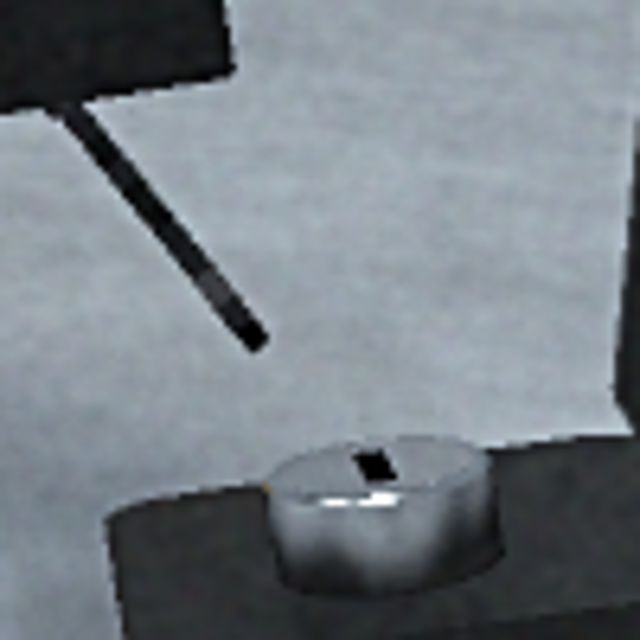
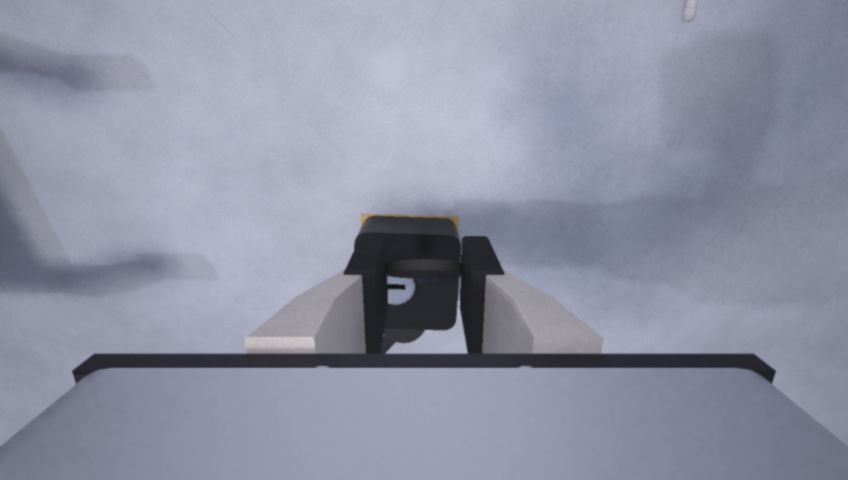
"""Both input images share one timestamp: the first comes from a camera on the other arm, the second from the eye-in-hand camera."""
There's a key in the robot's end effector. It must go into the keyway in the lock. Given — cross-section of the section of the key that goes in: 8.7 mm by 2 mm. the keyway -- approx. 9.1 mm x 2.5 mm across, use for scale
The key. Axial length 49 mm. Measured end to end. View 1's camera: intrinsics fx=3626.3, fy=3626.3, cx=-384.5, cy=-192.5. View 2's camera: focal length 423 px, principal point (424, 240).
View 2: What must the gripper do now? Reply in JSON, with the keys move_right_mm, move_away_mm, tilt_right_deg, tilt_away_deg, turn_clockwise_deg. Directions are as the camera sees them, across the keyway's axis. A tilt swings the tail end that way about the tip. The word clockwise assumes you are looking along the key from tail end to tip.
{"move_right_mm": -12.1, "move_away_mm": 7.1, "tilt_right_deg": 3, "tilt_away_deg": 29, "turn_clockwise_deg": 2}
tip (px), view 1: (259, 343)
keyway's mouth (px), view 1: (375, 467)
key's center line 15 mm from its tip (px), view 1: (142, 198)
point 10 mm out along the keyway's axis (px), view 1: (354, 339)
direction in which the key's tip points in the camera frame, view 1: [0.63, 0.78, 0.03]
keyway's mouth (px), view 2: (394, 286)
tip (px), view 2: (424, 281)
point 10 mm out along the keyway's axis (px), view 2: (392, 297)
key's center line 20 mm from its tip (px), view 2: (424, 275)
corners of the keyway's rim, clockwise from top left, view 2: (383, 283), (405, 284), (405, 289), (383, 289)
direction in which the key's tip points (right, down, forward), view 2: [0.01, 0.19, 0.98]
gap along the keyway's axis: 7.8 mm
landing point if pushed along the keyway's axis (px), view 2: (424, 273)
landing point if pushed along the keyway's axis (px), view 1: (275, 438)
